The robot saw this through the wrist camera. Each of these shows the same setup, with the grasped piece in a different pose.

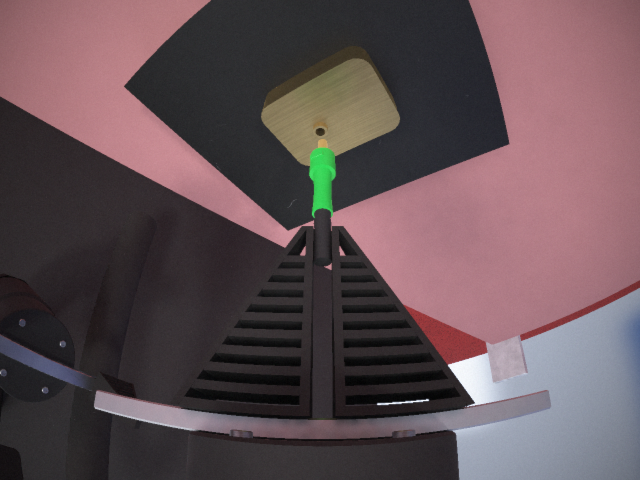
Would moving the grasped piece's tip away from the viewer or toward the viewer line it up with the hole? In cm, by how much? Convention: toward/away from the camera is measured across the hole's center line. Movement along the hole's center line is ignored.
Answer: Away, 0.2 cm
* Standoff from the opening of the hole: 1.1 cm

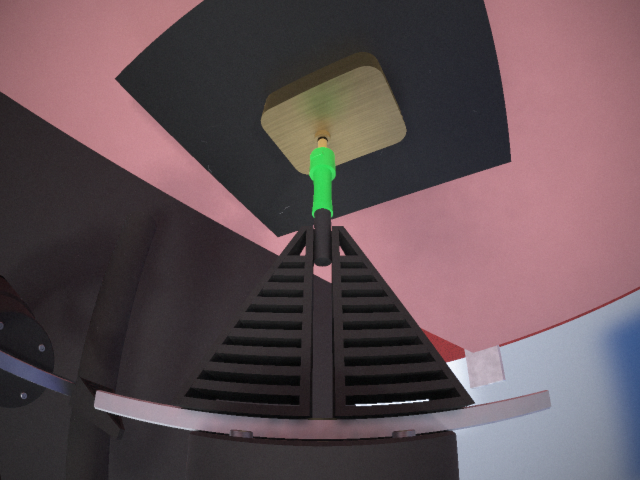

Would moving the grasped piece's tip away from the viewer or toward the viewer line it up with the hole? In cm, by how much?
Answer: 0.0 cm
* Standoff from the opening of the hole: 0.1 cm

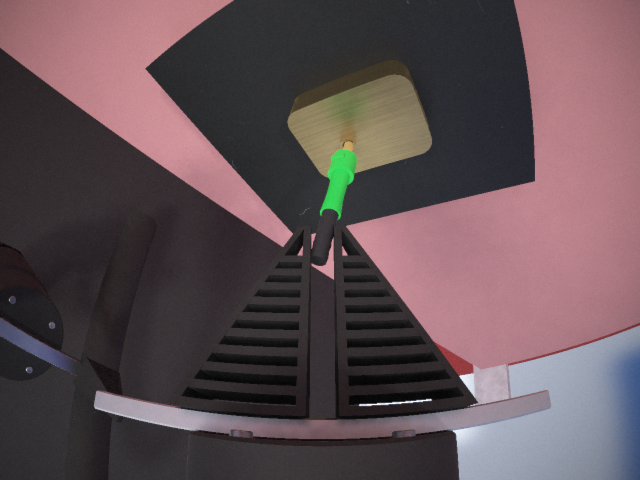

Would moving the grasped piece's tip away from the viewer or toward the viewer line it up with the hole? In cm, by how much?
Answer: Away, 0.1 cm
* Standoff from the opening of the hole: 0.1 cm

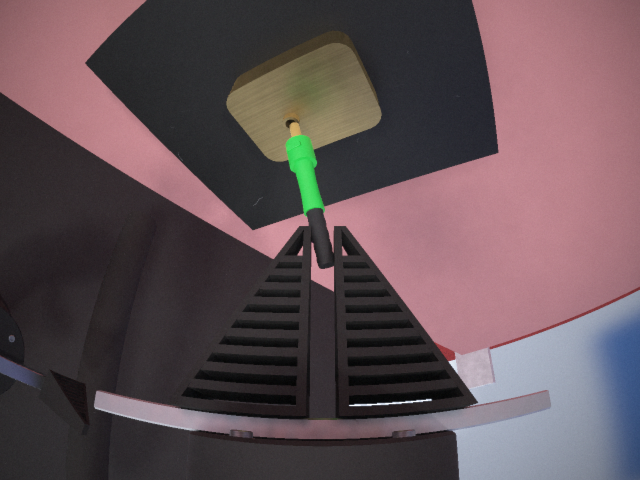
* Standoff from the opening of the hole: 0.1 cm

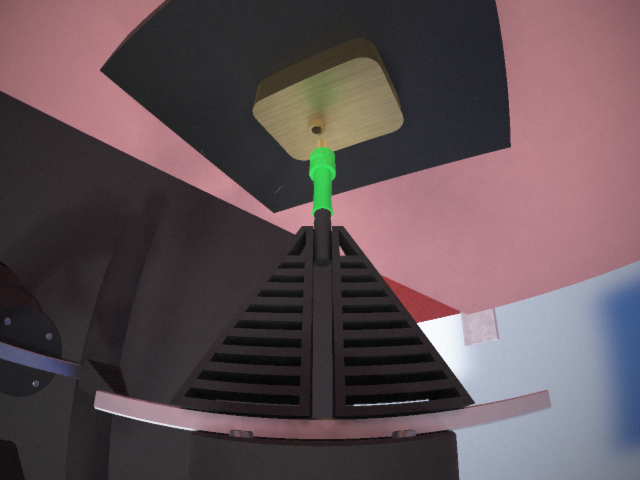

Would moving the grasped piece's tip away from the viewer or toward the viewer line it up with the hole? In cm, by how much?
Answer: Toward, 0.6 cm
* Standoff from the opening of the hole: 0.2 cm

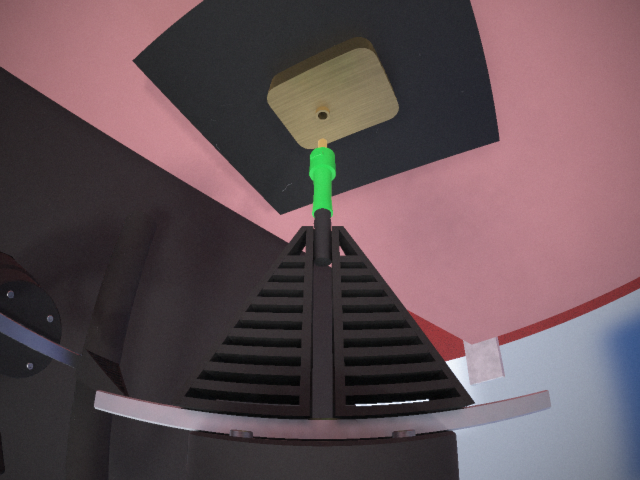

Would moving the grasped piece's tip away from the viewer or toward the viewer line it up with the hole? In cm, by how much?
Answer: 0.0 cm
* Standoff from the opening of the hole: 2.2 cm

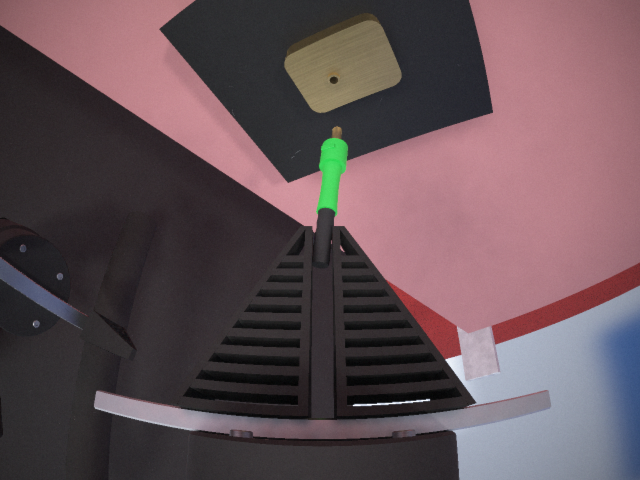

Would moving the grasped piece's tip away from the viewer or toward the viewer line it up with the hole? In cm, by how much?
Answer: Away, 0.1 cm
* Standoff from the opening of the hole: 5.1 cm

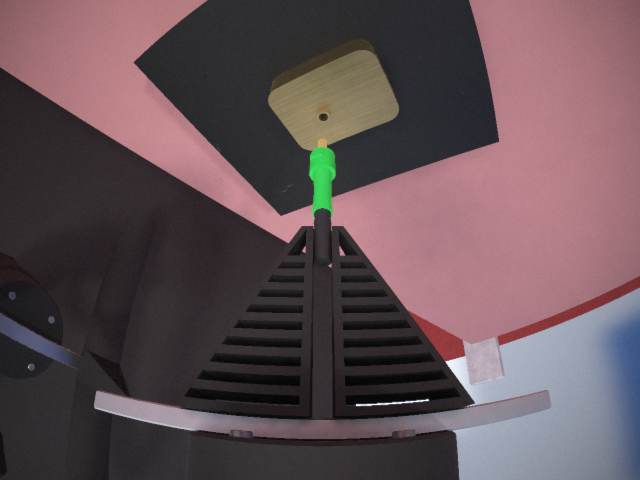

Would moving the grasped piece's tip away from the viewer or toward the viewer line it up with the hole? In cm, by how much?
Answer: Away, 0.1 cm
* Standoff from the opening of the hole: 2.2 cm
